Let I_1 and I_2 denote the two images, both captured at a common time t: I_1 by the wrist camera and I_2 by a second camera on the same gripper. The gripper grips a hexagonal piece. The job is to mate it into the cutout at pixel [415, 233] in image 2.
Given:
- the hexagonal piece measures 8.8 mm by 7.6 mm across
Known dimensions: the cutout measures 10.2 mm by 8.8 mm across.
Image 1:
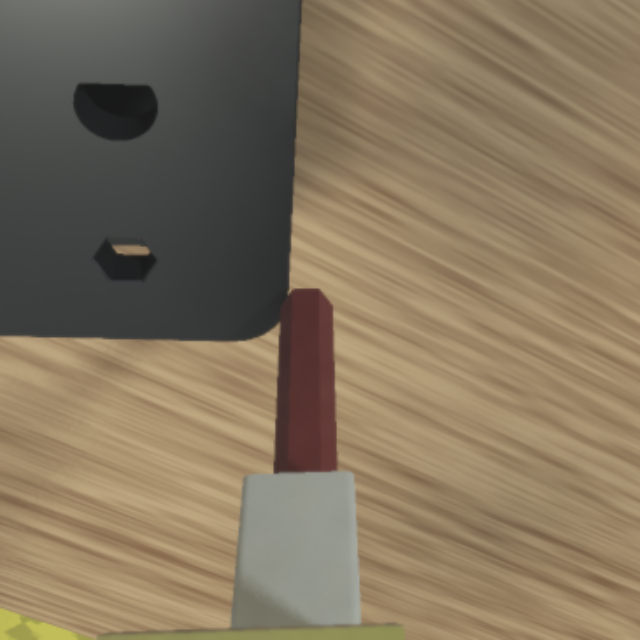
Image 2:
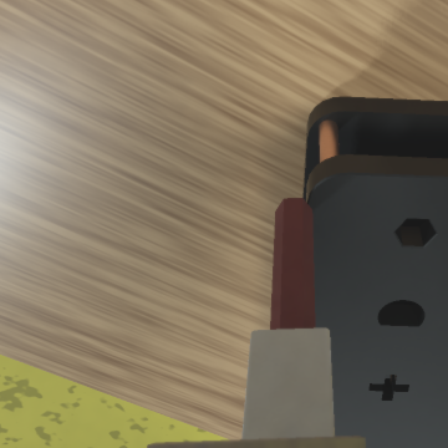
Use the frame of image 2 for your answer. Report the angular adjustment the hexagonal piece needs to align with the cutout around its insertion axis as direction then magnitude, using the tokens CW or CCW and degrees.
CW 5

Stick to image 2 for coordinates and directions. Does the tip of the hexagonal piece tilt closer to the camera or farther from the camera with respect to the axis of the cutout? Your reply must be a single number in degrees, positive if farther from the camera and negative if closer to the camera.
0

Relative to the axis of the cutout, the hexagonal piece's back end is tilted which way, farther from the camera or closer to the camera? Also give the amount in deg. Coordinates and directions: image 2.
0°

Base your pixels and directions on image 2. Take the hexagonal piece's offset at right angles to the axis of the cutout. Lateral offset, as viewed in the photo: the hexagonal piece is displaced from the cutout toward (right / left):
Left

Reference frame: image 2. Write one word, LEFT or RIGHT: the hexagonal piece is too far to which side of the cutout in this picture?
LEFT

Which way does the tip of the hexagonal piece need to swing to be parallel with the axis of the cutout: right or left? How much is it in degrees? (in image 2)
Right, 1°

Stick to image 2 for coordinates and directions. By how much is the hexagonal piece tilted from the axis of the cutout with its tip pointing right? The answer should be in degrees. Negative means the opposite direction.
-1

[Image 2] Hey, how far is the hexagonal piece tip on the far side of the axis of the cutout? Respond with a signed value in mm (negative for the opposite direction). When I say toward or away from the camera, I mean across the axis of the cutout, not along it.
-11.7

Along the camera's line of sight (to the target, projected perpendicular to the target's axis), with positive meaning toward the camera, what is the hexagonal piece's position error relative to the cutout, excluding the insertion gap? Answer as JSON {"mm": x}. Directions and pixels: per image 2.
{"mm": 11.7}
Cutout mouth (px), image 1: x=125, y=260
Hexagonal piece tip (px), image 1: x=306, y=305
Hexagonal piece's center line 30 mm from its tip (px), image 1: x=305, y=447
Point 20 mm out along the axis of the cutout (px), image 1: x=103, y=346
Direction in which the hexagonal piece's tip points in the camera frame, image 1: [-0.01, -0.49, 0.87]
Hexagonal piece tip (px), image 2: x=293, y=210
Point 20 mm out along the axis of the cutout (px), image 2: x=428, y=297
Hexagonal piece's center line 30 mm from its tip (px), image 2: x=292, y=311
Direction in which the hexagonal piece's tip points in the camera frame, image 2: [-0.01, -0.49, 0.87]
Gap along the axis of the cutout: 1.5 mm
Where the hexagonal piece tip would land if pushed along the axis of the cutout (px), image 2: x=294, y=205
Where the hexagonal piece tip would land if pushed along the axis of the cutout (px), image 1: x=306, y=299

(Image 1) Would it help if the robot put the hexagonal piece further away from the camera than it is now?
No
